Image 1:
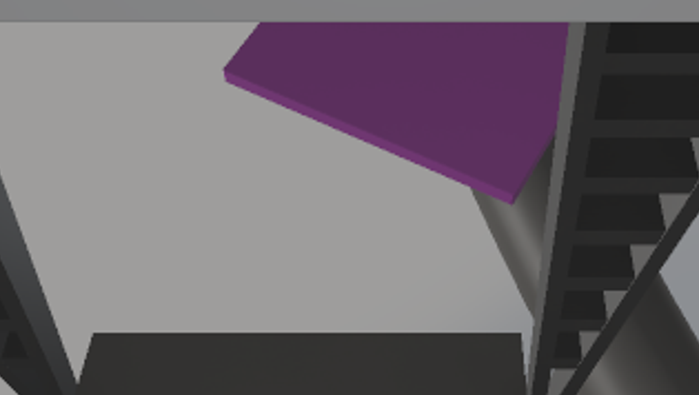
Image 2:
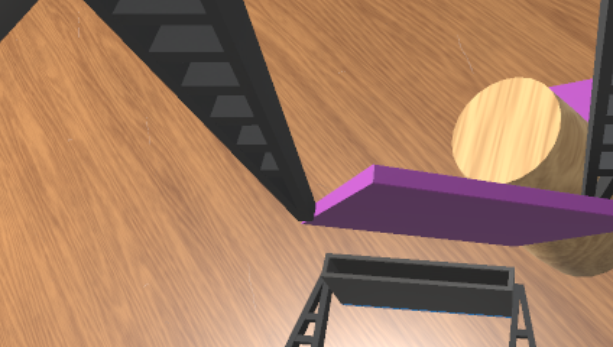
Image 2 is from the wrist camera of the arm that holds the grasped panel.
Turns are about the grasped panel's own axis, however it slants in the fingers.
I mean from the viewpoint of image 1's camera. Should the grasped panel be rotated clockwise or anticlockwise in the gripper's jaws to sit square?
Clockwise
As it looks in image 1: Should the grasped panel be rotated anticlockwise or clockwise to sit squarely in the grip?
Clockwise
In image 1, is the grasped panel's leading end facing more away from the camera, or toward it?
Toward
